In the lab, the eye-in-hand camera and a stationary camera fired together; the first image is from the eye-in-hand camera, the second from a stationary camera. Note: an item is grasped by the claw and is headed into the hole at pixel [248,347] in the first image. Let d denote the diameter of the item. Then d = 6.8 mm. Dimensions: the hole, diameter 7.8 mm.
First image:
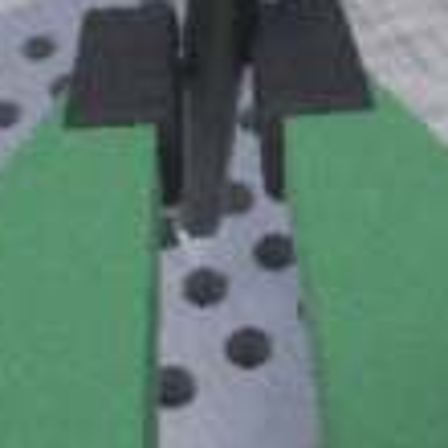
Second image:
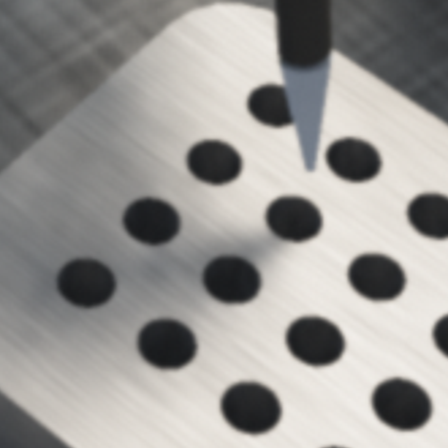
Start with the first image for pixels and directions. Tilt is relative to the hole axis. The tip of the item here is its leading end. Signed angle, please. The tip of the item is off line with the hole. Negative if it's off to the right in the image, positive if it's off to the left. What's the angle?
5°

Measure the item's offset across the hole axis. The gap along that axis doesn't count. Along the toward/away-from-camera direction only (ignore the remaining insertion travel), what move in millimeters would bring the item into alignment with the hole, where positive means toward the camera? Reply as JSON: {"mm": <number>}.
{"mm": 10.9}

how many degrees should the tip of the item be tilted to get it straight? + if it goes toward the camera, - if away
+17°

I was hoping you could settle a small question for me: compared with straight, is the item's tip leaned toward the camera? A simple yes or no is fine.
No

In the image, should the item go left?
No

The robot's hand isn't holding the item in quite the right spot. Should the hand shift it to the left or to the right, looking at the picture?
It should shift it to the right.
